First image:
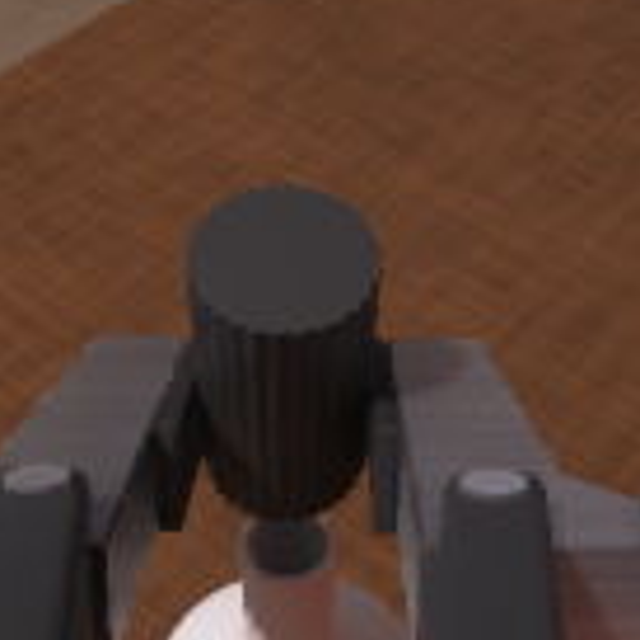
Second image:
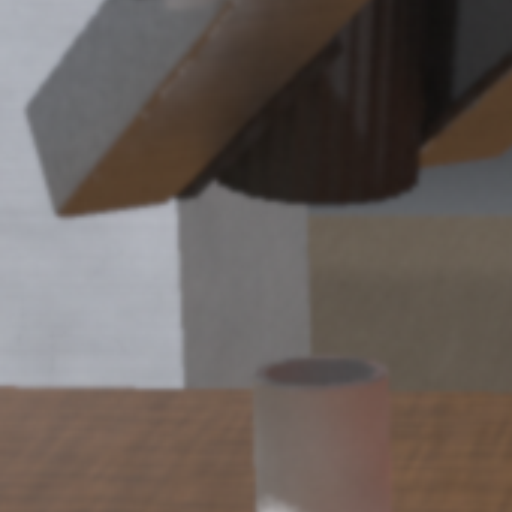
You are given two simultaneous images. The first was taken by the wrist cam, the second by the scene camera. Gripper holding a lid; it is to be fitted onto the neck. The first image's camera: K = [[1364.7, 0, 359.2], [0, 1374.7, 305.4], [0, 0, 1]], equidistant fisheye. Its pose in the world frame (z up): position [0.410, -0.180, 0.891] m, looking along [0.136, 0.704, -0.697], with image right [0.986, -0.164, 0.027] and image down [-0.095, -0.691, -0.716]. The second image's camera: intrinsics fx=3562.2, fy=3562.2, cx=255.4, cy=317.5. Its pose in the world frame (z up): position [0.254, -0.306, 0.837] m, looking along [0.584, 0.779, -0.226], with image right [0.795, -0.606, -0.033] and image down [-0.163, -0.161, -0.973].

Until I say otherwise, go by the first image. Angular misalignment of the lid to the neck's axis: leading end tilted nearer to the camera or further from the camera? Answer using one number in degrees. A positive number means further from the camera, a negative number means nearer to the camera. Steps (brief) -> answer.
Leading end at (284, 451)
30 mm back along its center line: (283, 256)
If it were straight, that would be at (280, 223)
The difference has a component of 31.0 px nearer to the camera
At about 7.97 px/mm, that's 31.0 / 7.97 = 3.9 mm
Its tail end leans asin(3.9 / 30) = 7° that way, so its leading end points further from the camera
Answer: 7
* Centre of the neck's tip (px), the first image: (287, 543)
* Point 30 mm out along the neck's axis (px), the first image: (283, 351)
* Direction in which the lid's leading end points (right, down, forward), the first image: [-0.04, 0.62, 0.78]
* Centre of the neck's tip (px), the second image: (320, 371)
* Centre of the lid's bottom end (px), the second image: (313, 174)
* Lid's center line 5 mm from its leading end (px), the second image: (316, 112)
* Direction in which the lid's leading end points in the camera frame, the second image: [-0.04, 0.94, 0.33]
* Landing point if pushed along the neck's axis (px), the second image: (319, 371)
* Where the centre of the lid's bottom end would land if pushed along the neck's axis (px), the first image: (286, 543)
